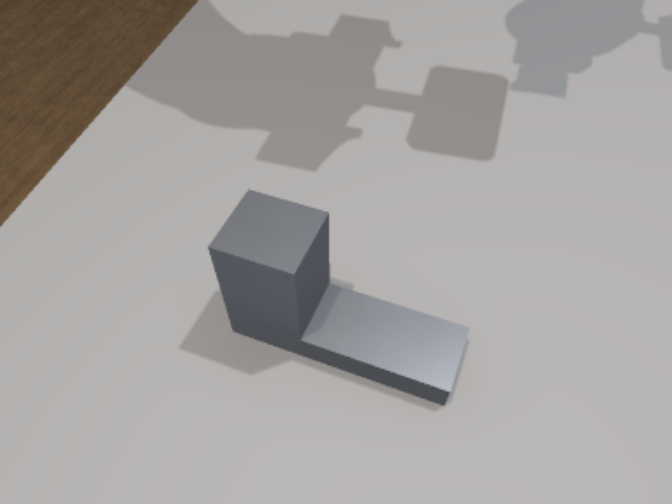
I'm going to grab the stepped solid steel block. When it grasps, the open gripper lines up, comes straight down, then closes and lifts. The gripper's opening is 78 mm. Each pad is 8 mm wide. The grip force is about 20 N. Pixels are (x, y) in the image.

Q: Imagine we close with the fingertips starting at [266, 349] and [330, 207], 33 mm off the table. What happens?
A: It's held firmly, and lifts cleanly.
